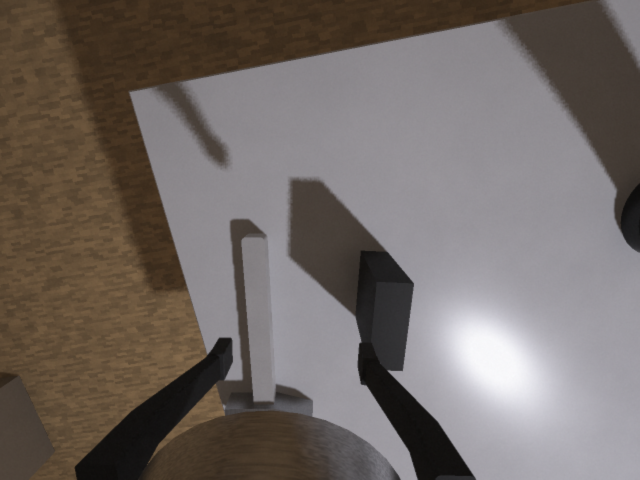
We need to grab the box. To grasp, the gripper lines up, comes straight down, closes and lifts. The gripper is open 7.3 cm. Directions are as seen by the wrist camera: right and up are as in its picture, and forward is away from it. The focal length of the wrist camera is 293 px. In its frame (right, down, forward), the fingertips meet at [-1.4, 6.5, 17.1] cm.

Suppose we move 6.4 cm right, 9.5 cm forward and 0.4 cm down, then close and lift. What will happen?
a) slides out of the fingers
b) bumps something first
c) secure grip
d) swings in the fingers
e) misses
c
